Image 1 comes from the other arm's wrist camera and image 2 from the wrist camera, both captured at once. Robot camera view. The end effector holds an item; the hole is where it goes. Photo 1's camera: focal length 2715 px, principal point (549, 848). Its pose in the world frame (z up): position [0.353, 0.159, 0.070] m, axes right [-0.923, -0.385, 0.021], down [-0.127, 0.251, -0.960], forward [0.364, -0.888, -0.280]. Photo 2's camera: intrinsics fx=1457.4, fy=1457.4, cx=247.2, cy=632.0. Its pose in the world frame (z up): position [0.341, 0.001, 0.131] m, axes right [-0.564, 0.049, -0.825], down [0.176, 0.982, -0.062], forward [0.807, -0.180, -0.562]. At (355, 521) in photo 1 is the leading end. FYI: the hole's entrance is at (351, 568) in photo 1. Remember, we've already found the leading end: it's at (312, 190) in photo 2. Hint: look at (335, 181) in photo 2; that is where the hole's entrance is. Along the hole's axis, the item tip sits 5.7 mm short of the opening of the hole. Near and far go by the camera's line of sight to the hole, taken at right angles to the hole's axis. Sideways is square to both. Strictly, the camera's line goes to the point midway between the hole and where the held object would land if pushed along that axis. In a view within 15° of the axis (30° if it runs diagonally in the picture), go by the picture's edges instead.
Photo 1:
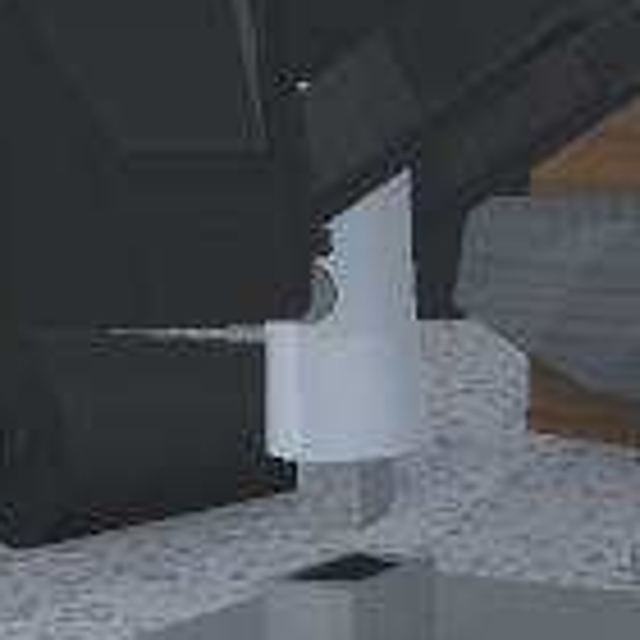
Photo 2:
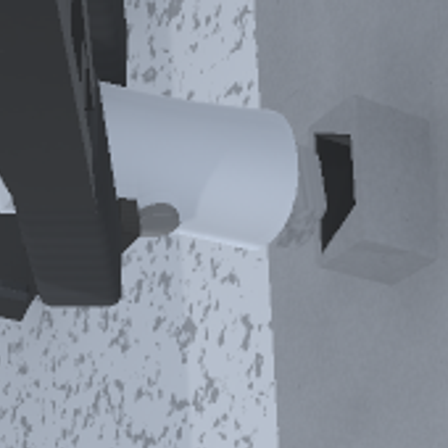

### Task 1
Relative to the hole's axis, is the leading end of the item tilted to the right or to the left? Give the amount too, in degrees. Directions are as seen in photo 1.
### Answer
right, 4°
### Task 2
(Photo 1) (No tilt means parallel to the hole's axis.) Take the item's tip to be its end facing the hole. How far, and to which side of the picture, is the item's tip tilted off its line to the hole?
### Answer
4° to the right
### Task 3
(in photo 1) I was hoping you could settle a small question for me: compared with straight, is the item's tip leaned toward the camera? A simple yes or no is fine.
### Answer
No
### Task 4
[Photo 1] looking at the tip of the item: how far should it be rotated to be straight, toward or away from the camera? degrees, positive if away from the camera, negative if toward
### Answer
-3°
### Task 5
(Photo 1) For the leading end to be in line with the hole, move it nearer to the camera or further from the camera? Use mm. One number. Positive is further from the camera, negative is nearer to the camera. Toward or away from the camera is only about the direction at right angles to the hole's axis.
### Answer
4.4
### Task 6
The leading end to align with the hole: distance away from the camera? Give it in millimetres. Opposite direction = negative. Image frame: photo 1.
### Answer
4.4
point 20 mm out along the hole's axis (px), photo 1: (351, 374)
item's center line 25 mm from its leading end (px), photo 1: (337, 273)
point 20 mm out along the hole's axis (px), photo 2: (207, 143)
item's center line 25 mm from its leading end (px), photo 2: (139, 159)
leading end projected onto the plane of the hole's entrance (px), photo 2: (347, 200)
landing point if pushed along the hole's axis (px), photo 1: (355, 576)
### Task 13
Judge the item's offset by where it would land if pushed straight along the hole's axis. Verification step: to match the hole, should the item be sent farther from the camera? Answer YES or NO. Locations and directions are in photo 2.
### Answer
YES
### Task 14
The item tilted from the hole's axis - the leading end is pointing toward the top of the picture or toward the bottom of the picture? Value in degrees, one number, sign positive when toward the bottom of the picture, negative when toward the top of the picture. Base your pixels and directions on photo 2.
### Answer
-5
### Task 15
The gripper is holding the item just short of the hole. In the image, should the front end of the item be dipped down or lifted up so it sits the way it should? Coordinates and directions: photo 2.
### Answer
down
